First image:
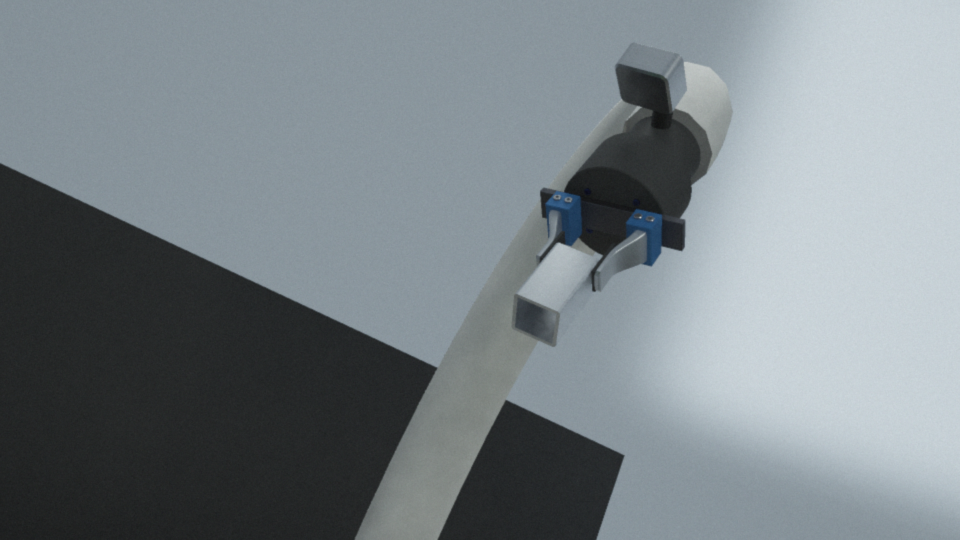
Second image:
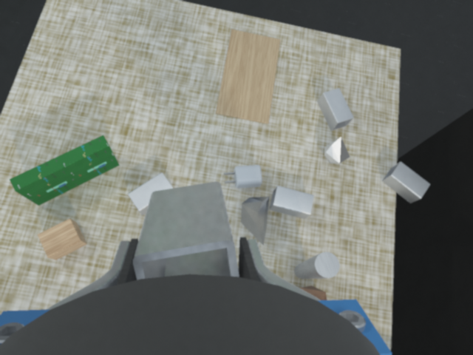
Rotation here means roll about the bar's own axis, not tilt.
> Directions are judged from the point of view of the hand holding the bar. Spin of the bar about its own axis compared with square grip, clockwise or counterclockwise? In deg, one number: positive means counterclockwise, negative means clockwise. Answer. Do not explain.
9.8
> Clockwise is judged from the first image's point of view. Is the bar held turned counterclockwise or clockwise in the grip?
Clockwise
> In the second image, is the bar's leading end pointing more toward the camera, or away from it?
Away
